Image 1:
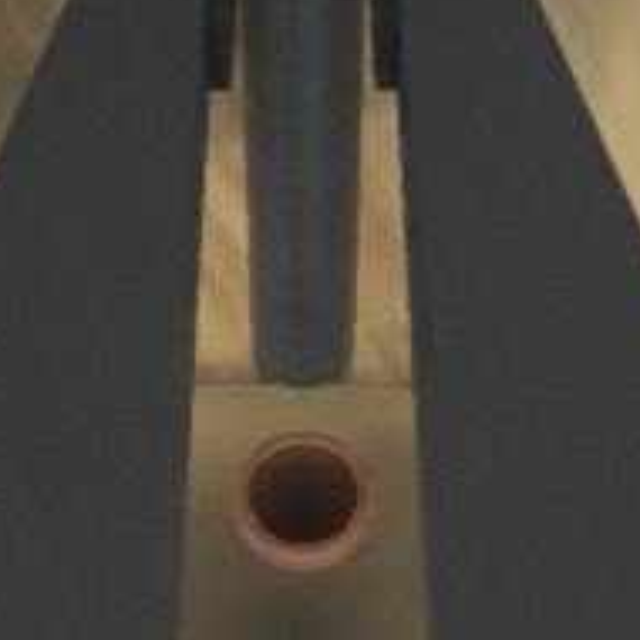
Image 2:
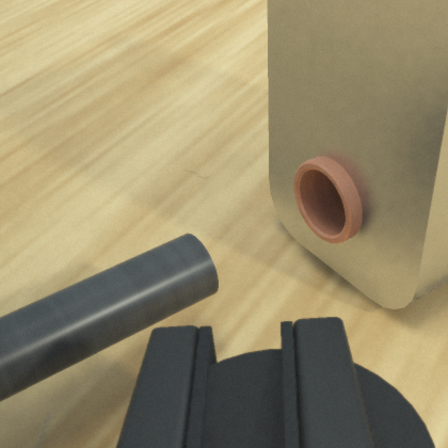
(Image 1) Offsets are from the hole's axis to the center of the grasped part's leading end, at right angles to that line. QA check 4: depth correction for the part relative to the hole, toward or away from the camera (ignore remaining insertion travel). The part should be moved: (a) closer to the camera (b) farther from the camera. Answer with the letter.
a
